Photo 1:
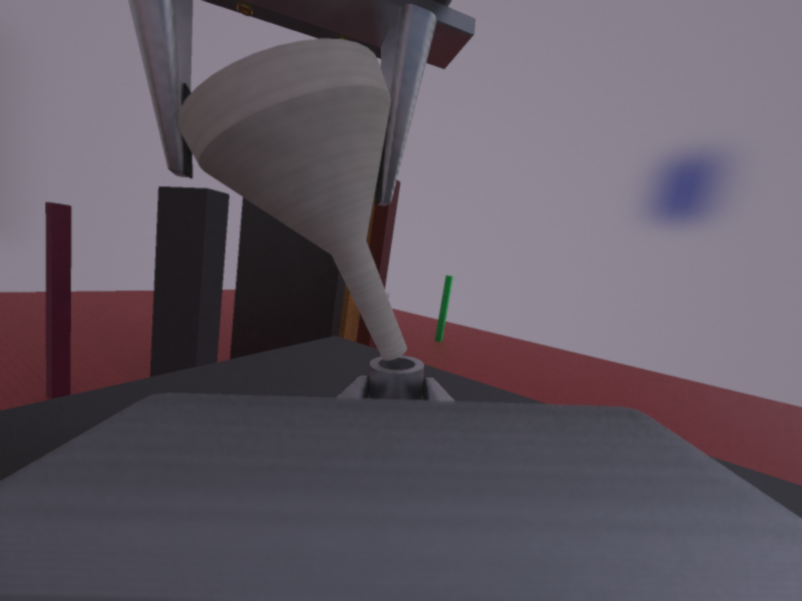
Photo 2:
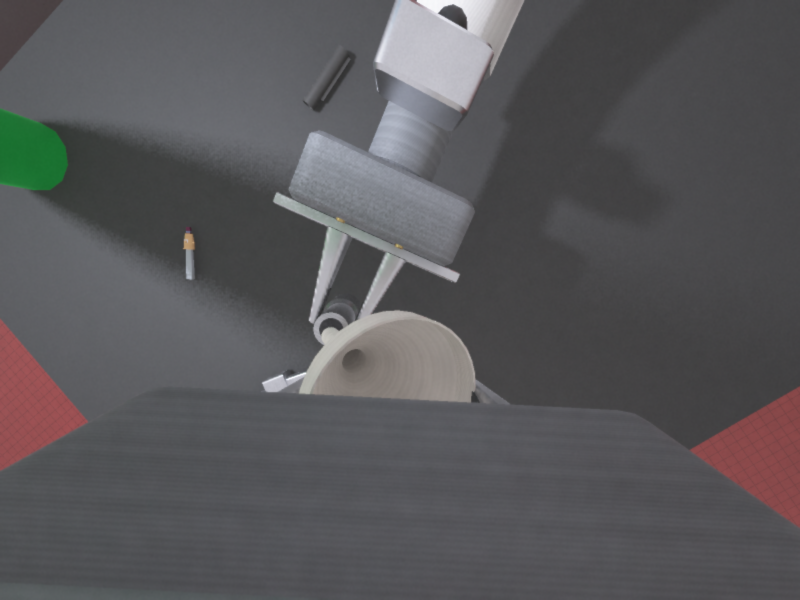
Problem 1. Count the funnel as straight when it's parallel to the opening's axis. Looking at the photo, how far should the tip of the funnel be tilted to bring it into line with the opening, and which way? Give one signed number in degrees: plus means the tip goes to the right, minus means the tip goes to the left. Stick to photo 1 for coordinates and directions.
-23°
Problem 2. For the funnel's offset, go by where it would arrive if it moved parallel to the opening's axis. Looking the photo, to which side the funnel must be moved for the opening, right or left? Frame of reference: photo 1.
Right
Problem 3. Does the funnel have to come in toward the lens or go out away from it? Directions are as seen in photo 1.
in
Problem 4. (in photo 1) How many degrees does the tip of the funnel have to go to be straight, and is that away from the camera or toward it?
10°, toward the camera
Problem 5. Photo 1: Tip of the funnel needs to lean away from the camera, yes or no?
No
